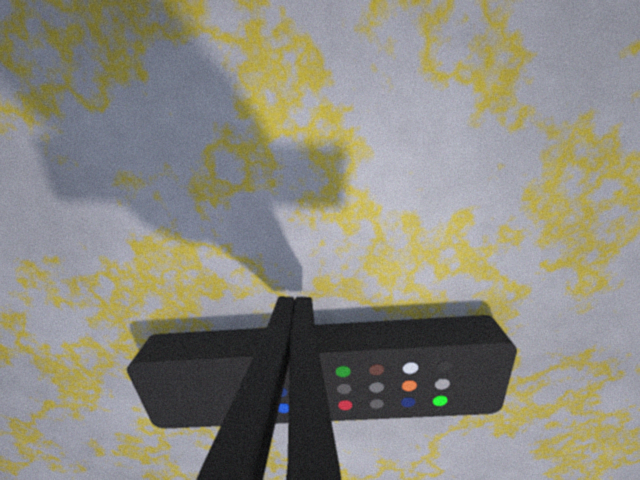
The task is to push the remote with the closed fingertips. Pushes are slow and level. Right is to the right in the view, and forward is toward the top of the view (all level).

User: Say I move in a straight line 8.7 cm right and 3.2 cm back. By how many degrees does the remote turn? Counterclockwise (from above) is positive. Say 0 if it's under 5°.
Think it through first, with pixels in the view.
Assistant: The push goes from (295, 310) to (473, 363).
In the view, it goes mostly right.
The center of mass is at (320, 373). Projected to the push's height, it's at (320, 382).
The push's line passes above the center of mass.
Pushing right, above the center of mass, turns it clockwise.
Answer: -11
